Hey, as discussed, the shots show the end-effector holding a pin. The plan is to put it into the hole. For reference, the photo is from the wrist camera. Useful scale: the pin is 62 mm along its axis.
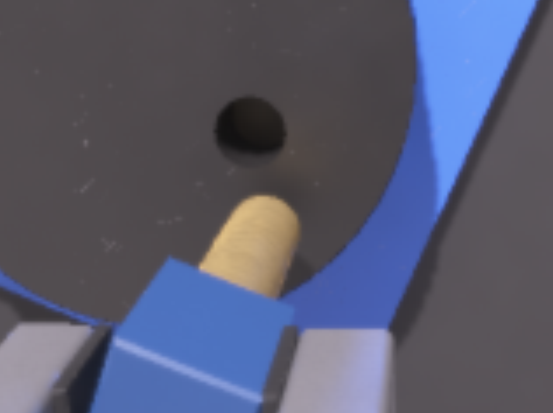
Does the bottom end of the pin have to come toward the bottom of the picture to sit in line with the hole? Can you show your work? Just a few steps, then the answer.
Leading end at [265, 229], hole at [250, 132]
Gap along the axis ≈ 7.8 mm
Pushed straight in, it lands at [272, 213]
Its miss has a component of 81.5 px toward the bottom of the picture
Scale that way ≈ 6.25 px/mm
Offset = 81.5 / 6.25 = 13.0 mm
Final answer: no
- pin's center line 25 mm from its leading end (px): [235, 290]
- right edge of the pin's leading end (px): [295, 228]
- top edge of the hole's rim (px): [248, 96]
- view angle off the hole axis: 16°
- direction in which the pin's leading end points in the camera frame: [-0.02, -0.34, 0.94]
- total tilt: 0°
